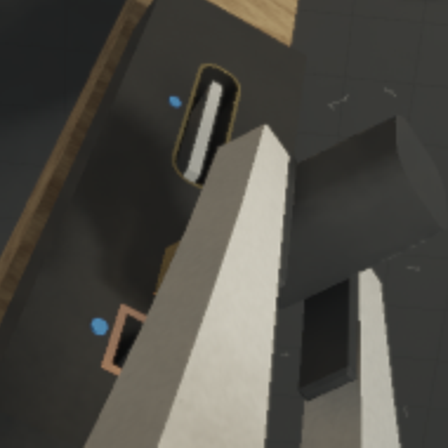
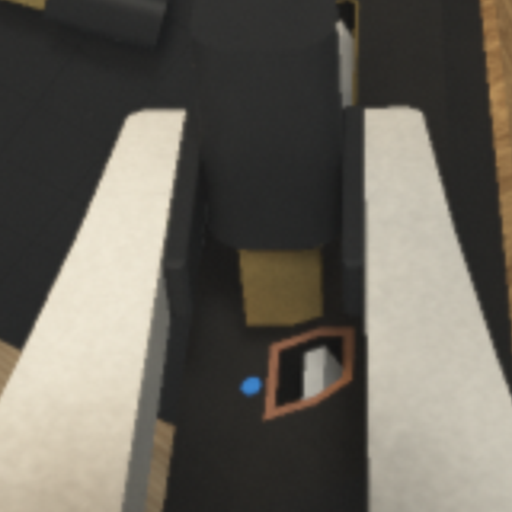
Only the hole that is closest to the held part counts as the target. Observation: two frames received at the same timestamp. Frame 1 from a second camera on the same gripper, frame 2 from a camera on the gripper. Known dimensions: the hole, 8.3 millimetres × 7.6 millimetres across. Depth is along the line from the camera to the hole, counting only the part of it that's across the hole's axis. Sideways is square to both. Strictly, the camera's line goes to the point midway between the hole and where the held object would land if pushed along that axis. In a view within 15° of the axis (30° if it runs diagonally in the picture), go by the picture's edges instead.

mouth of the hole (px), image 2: (310, 367)
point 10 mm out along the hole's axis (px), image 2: (257, 304)
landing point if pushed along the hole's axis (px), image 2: (311, 330)

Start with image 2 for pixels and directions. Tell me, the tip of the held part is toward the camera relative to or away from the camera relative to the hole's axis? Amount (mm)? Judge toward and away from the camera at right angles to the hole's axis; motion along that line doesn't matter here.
away, 4.7 mm

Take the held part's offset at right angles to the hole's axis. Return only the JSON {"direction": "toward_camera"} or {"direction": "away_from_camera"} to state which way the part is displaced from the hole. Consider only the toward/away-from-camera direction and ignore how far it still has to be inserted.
{"direction": "away_from_camera"}

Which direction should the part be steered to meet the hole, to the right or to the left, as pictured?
It should be steered to the left.

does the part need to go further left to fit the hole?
yes
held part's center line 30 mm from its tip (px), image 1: (386, 188)
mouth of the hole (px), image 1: (147, 351)
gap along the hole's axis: 5.2 mm
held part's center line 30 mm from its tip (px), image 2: (267, 54)
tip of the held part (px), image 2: (286, 298)
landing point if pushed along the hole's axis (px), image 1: (155, 319)
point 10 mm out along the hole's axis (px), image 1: (188, 295)
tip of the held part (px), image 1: (175, 291)
